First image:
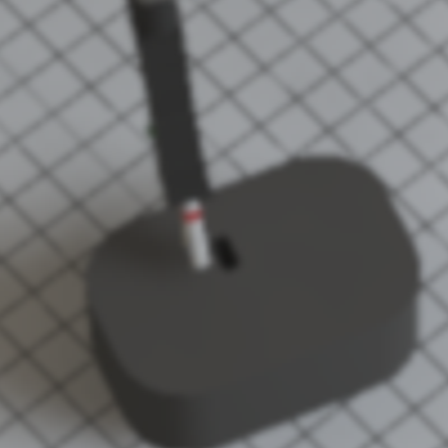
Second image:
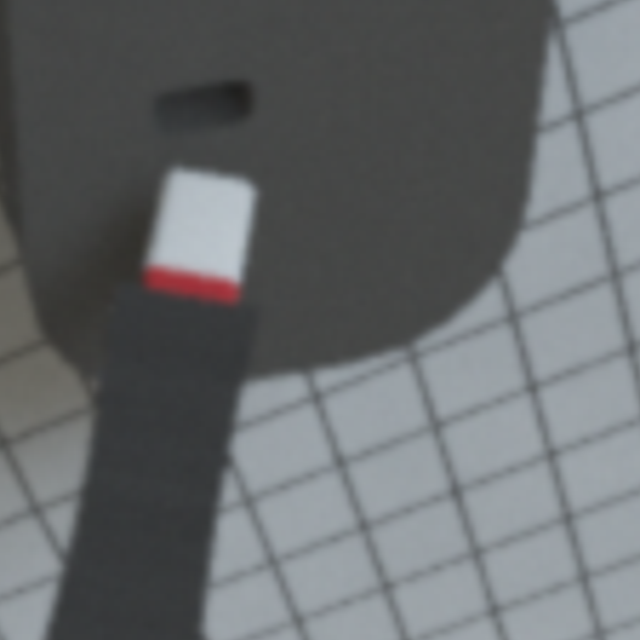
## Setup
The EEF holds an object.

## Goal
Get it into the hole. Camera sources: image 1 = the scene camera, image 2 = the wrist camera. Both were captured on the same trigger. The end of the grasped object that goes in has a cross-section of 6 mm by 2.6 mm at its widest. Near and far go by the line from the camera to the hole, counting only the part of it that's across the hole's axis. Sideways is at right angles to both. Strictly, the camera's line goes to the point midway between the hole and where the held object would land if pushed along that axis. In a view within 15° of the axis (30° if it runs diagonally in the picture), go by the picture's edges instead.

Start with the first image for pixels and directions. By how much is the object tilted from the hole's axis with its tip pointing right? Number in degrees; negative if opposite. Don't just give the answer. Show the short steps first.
Tip at (197, 255)
50 mm back along its center line: (154, 17)
If it were straight, that would be at (188, 87)
The difference has a component of 31.1 px left
At about 6.51 px/mm, that's 31.1 / 6.51 = 4.8 mm
Its back end leans asin(4.8 / 50) = 6° that way, so its tip points right
=> 6
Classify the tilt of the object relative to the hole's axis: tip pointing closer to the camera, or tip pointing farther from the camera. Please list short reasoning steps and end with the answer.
If it were straight, the object would be seen about 31° from end-on
It's seen about 48° from end-on
Its back end leans 48 - 31 = 17° farther from the camera, so its tip points closer to the camera
=> Closer
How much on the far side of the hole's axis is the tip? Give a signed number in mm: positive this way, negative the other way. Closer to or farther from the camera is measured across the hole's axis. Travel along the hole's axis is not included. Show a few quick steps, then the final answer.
The first image: tip at (197, 255), hole at (225, 253)
The second image: tip at (207, 191), hole at (202, 108)
Let g be the gap along the axis, d the offset away from the first image's camera, and s the offset to the right in the first image
s ≈ -4.5 mm
In the first image it looks -0.2 mm out along the axis: 0.51 g + 0.86 d + 0.01 s = -0.2
In the second image it looks 5.1 mm out along the axis: 0.6 g - 0.48 d - 0.64 s = 5.1
Solving: g = 2.4 mm, d = -1.6 mm
=> -1.6
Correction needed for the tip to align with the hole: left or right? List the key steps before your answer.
Tip at (197, 255), hole at (225, 253)
Gap along the axis ≈ 2.4 mm
Pushed straight in, it lands at (198, 263)
Its miss has a component of 27.3 px left
Scale that way ≈ 6.08 px/mm
Offset = 27.3 / 6.08 = 4.5 mm
=> Right
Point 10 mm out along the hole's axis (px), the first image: (223, 221)
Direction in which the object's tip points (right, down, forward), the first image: [0.08, 0.67, 0.74]
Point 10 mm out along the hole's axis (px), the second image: (233, 201)
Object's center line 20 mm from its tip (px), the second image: (169, 390)
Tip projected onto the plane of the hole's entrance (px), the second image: (200, 170)
